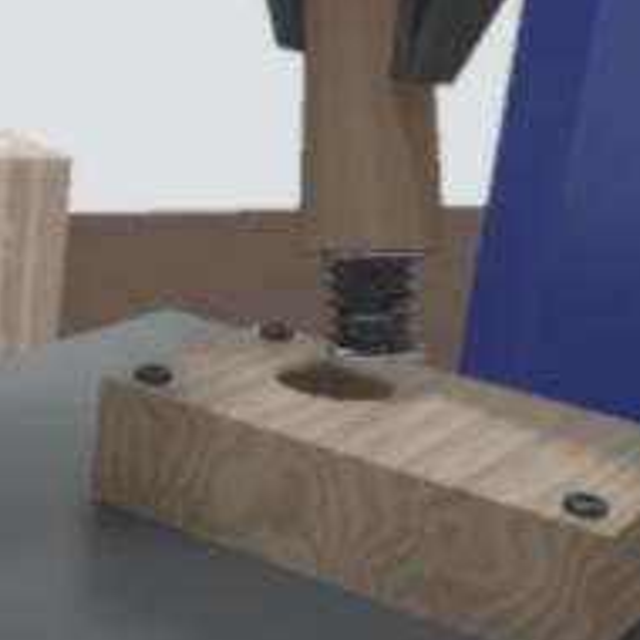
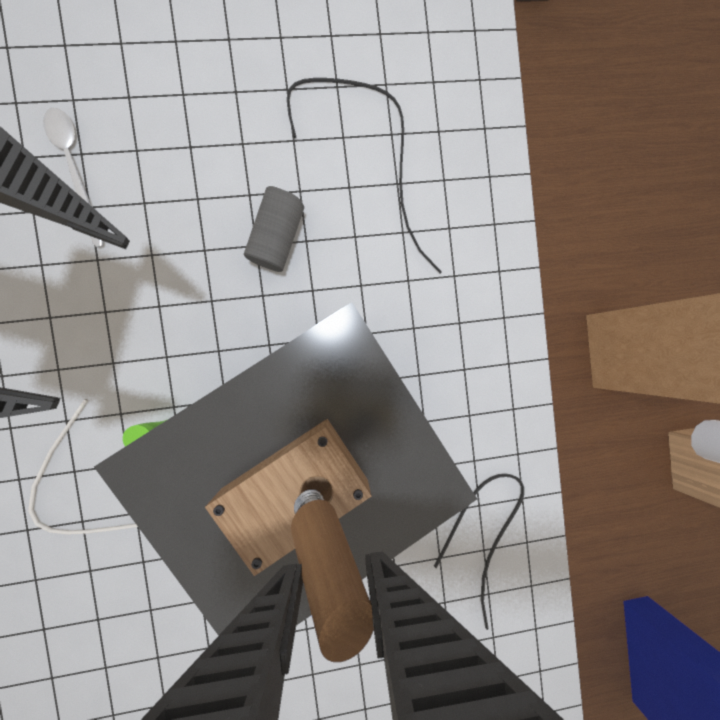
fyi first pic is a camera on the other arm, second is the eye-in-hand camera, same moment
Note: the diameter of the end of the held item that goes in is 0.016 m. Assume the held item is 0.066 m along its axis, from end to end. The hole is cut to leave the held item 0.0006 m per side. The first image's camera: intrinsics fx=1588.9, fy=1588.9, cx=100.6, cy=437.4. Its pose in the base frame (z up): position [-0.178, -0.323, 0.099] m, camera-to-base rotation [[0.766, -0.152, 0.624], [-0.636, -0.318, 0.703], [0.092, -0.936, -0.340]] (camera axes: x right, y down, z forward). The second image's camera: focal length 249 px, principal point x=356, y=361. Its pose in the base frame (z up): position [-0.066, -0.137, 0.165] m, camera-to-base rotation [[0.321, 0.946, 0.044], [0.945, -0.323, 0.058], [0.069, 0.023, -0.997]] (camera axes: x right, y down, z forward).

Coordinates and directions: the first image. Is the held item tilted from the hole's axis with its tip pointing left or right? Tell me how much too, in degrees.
right, 9 degrees
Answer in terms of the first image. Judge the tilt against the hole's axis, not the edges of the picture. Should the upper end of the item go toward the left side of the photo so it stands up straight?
No
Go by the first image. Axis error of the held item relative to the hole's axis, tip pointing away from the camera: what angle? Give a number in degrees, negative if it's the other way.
-14
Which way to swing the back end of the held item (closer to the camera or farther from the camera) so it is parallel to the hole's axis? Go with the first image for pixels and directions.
closer
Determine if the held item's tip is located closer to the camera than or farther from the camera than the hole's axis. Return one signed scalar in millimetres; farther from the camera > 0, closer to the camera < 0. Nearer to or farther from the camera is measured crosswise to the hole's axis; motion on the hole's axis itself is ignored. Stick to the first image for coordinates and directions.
-1
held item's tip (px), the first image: x=371, y=360
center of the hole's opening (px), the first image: x=333, y=380
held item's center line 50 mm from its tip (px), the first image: x=368, y=20
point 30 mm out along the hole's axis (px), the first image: x=362, y=184
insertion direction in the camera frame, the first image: [-0.09, 0.94, 0.34]
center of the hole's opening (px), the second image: x=316, y=492
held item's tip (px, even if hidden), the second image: x=308, y=504
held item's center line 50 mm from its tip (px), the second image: x=333, y=583
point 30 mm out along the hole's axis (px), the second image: x=310, y=530
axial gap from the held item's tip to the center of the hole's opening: 4 mm
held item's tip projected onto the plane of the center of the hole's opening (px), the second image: x=309, y=499
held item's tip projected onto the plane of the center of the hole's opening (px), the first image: x=367, y=388
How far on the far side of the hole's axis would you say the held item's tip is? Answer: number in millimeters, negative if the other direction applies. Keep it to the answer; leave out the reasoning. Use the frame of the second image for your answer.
4
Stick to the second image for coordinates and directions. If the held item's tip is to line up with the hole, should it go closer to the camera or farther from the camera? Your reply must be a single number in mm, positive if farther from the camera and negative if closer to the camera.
-4
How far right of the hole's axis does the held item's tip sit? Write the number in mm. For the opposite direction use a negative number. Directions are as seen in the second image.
-3
